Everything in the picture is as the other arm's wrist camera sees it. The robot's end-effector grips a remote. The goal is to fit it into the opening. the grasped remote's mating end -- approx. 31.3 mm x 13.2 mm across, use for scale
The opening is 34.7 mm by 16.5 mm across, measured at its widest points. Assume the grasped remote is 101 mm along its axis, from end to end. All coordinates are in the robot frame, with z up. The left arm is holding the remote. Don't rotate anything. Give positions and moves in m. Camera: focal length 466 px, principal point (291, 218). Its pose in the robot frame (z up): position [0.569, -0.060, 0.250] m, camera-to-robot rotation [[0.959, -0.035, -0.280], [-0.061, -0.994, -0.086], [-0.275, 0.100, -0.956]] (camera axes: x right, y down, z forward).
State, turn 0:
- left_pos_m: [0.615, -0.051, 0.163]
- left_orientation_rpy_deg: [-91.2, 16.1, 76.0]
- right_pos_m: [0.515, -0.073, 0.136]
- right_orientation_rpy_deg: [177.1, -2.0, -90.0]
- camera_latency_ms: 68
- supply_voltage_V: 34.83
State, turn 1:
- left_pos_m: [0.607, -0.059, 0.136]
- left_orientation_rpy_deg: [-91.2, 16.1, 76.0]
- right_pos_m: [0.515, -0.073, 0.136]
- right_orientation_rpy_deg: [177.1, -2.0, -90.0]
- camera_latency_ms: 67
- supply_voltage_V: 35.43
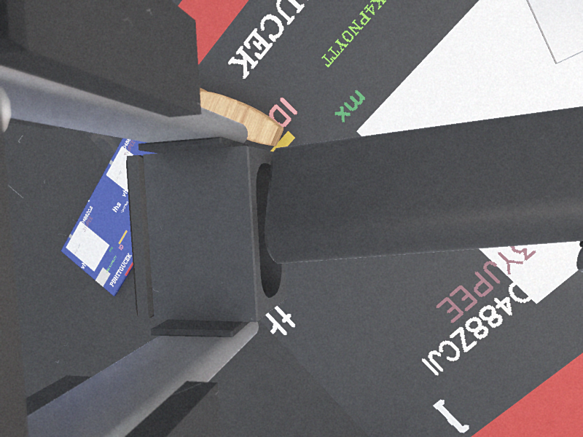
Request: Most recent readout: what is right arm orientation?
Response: [177.1, -2.0, -90.0]
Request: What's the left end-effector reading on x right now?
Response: 0.607
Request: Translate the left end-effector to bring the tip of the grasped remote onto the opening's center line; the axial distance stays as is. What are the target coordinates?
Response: [0.607, -0.066, 0.133]
